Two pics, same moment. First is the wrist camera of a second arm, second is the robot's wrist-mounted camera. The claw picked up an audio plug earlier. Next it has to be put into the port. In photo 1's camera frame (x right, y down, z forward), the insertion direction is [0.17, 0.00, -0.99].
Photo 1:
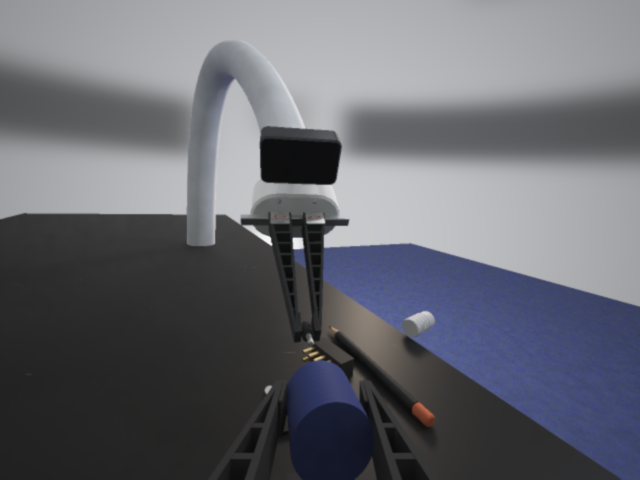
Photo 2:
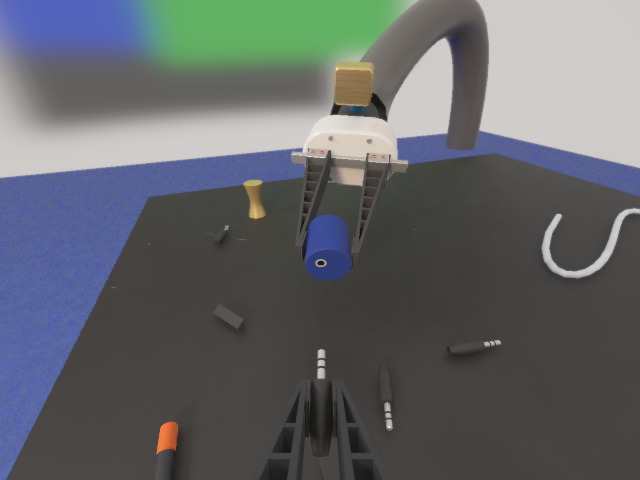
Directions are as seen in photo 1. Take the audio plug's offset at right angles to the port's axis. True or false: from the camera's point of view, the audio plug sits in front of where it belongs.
False
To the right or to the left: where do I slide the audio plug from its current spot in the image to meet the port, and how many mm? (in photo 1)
To the right, 1 mm
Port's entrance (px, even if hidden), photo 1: (328, 386)
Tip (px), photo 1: (311, 343)
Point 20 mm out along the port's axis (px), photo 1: (320, 365)
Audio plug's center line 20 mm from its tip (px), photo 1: (307, 332)
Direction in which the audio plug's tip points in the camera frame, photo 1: [0.16, 0.00, -0.99]
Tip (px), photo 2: (321, 350)
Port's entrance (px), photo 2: (320, 263)
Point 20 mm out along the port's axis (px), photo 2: (320, 290)
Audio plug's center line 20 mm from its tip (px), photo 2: (321, 398)
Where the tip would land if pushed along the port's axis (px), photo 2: (321, 264)
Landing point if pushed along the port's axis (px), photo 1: (327, 388)
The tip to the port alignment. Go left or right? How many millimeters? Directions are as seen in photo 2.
1 mm left
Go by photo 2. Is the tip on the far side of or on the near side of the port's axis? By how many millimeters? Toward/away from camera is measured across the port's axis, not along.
1 mm to the far side
